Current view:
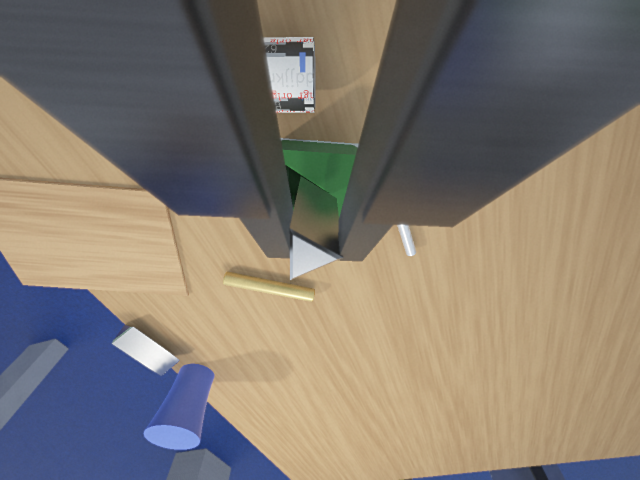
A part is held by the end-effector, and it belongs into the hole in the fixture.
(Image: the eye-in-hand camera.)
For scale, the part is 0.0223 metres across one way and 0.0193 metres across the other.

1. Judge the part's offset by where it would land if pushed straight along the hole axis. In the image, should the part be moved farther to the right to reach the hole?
No
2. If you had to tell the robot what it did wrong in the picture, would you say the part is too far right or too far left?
I'd say it's too far right.
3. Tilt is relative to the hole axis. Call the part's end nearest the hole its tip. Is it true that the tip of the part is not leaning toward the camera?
No
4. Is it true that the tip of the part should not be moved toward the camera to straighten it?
Yes
